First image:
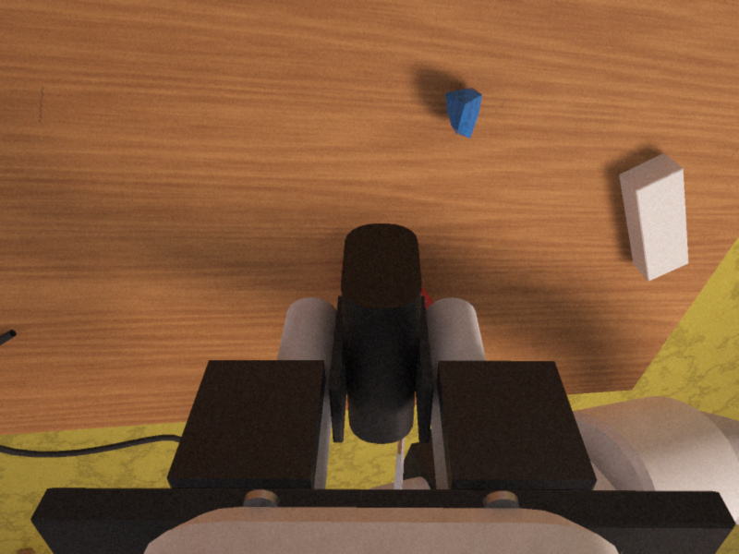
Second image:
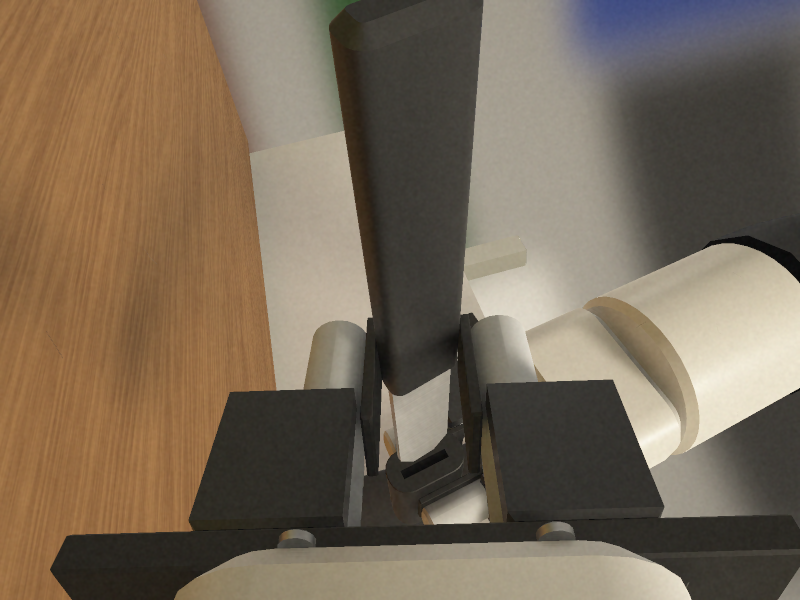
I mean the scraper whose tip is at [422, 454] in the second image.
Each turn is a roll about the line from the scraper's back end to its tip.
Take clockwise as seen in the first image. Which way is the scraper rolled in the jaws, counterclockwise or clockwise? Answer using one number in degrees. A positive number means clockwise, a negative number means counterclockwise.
31
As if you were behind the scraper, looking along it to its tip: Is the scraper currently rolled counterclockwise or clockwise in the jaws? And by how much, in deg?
31 degrees counterclockwise
